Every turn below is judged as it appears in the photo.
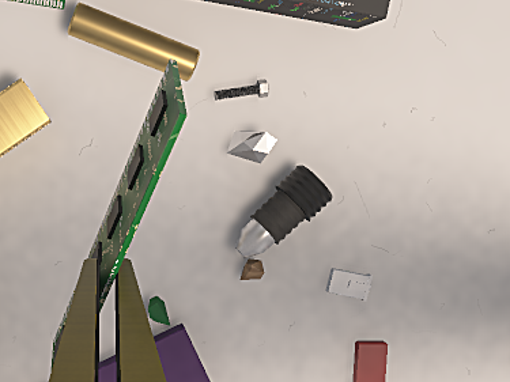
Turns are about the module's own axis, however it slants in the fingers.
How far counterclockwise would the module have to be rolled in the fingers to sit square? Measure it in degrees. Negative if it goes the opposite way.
19.7
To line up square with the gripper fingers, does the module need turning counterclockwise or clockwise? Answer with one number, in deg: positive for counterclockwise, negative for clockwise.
19.7
